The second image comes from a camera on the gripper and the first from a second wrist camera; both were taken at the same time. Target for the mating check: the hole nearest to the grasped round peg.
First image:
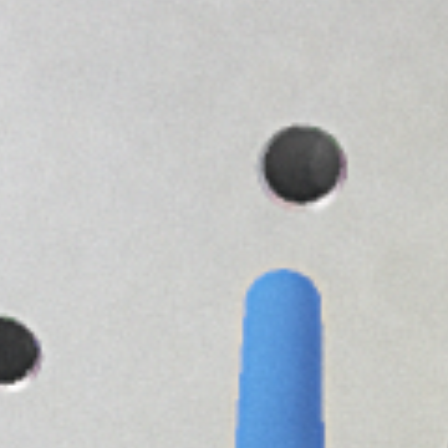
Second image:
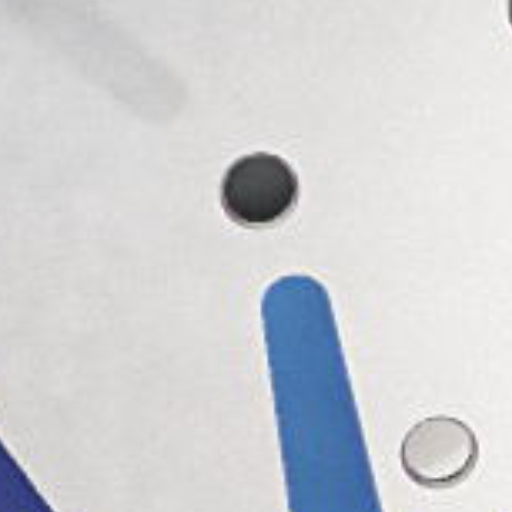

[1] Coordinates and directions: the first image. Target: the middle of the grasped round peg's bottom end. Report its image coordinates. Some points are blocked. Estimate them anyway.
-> x=283, y=302
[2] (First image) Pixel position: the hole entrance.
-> x=301, y=169
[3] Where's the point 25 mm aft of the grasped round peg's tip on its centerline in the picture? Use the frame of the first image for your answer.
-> x=279, y=438
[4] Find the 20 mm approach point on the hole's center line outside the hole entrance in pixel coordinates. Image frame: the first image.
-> x=298, y=244
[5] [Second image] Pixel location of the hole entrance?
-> x=259, y=191
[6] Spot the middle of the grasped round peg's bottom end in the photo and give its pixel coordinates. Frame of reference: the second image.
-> x=295, y=305
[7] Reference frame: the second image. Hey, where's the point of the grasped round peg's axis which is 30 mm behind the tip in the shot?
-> x=325, y=460
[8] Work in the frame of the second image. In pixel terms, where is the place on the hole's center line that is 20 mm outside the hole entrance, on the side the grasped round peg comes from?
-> x=272, y=255
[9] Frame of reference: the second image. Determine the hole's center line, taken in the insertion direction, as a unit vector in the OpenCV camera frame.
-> [-0.01, -0.19, 0.98]
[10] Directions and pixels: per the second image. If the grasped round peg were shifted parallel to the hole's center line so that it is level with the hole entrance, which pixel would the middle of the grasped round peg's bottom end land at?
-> x=269, y=190
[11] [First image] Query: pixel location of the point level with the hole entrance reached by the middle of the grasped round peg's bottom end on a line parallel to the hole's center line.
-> x=290, y=169
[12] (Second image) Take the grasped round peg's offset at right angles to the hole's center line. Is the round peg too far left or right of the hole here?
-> right
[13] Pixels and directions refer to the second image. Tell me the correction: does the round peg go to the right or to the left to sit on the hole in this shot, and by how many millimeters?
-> To the left, 1.1 millimeters
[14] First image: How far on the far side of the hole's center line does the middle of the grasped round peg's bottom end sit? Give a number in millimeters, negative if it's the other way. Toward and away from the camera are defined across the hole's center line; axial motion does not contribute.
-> 0.1
